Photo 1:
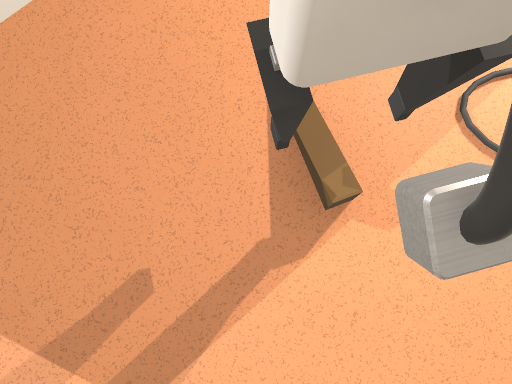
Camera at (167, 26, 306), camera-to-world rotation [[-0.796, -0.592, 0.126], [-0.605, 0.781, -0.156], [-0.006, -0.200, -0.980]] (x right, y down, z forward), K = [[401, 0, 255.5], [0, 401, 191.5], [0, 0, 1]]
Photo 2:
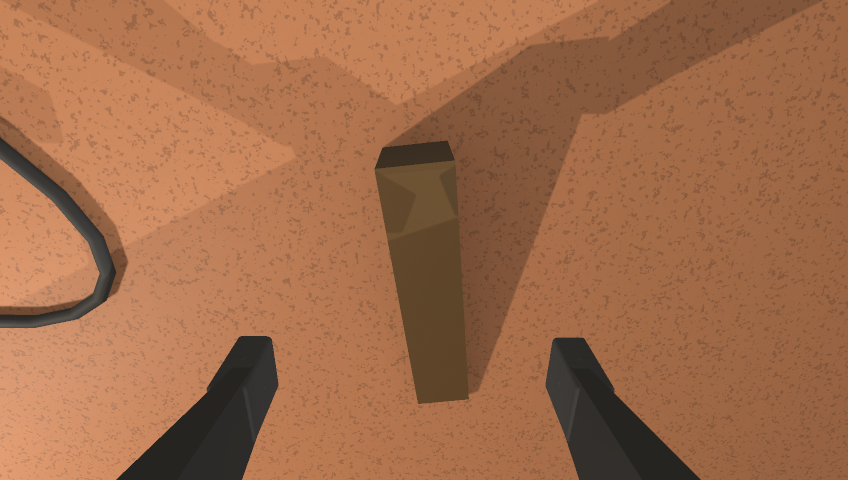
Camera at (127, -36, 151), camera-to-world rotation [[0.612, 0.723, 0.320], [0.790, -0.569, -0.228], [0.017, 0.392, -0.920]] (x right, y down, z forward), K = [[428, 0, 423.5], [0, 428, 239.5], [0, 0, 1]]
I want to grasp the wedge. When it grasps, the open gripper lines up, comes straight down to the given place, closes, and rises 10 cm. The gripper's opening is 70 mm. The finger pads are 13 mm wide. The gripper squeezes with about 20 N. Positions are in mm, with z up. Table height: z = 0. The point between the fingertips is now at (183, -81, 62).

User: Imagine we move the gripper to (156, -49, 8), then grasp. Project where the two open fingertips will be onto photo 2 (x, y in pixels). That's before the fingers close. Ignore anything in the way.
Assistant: (333, 157) and (541, 160)

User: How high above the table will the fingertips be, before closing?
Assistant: 8 mm

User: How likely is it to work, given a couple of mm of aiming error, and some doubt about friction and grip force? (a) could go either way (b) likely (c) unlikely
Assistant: b
